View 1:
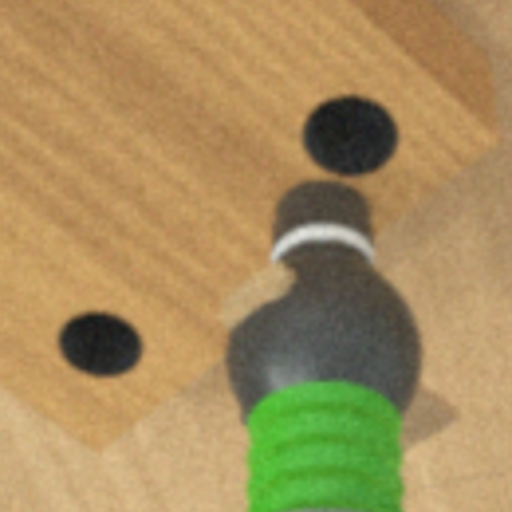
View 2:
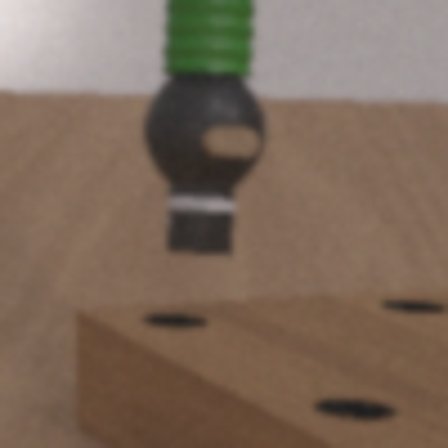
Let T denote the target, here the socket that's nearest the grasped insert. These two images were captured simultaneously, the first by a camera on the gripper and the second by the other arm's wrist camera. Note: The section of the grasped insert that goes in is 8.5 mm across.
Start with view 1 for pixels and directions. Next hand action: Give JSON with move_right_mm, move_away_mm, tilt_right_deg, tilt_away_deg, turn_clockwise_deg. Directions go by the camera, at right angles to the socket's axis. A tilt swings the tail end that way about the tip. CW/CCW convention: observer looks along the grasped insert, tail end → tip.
{"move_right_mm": 2.2, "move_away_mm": -2.6, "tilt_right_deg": -2, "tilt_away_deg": -11, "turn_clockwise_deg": 0}
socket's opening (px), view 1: (350, 136)
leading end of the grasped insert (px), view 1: (322, 212)
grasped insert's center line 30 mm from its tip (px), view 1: (325, 502)
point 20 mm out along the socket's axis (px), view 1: (347, 268)
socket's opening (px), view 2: (174, 320)
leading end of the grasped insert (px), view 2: (199, 254)
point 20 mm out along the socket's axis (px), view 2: (177, 167)
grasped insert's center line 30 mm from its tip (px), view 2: (209, 24)
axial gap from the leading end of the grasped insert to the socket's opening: 0.9 cm
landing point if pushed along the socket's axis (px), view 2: (197, 319)
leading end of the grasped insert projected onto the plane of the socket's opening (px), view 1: (325, 160)

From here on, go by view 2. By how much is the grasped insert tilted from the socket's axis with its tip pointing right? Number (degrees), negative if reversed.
-1.5

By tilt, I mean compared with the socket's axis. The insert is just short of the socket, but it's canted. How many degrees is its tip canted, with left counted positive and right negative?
+1.5°
